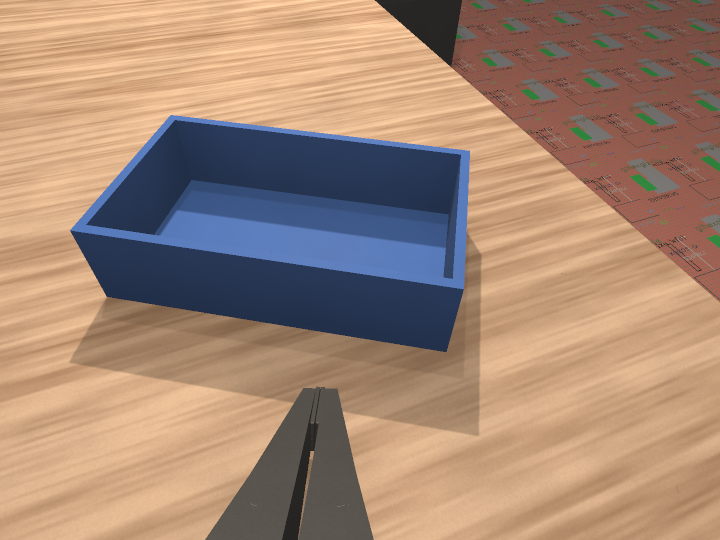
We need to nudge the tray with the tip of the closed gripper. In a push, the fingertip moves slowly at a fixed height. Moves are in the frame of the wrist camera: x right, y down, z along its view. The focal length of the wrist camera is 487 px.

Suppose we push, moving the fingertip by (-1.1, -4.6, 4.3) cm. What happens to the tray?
It slides along with almost no turn.
